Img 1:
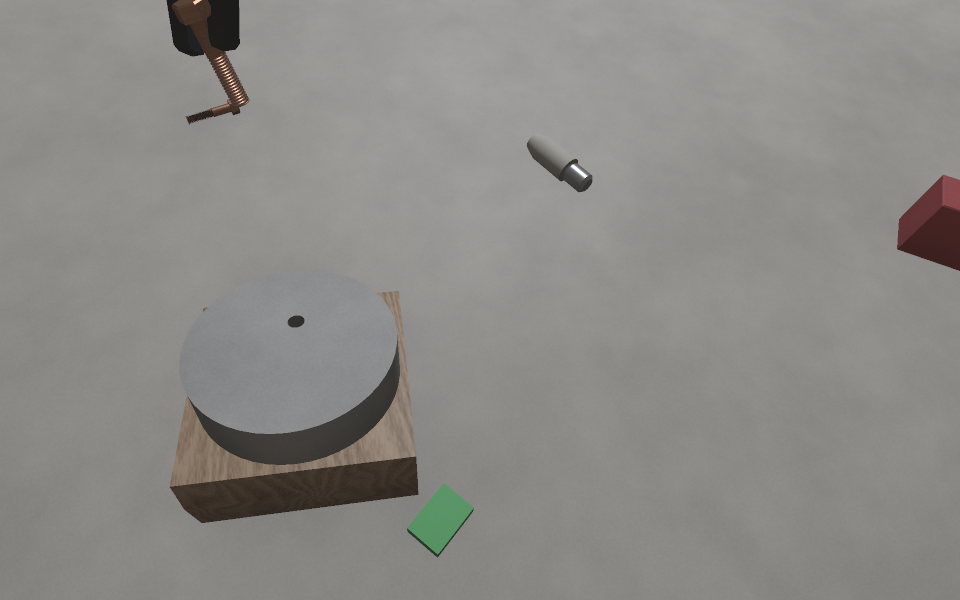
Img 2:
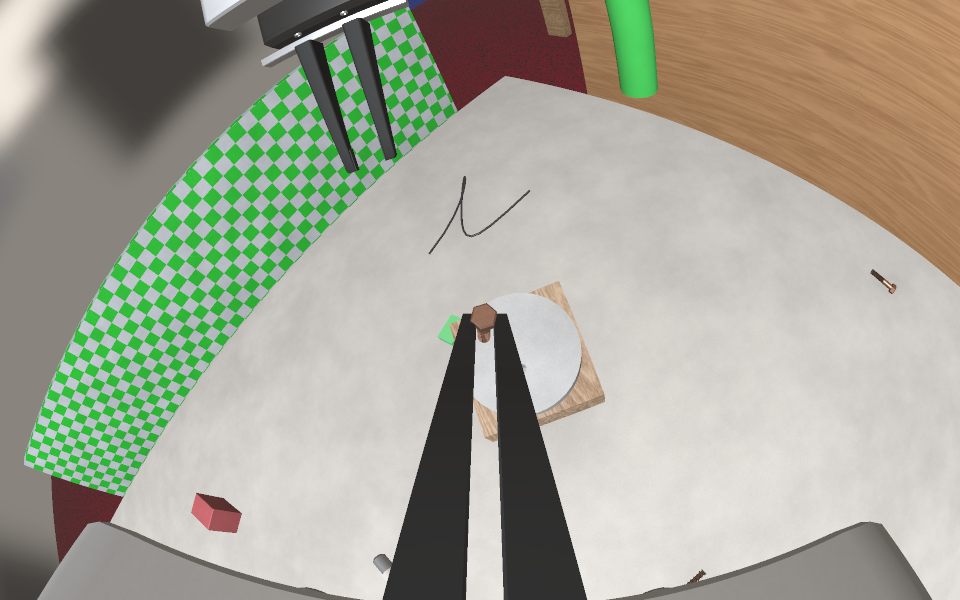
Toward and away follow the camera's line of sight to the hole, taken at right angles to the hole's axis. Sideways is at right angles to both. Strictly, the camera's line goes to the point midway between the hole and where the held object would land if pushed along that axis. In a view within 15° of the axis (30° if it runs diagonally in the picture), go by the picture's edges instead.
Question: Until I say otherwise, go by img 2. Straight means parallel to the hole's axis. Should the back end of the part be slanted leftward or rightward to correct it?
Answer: It should be slanted leftward.
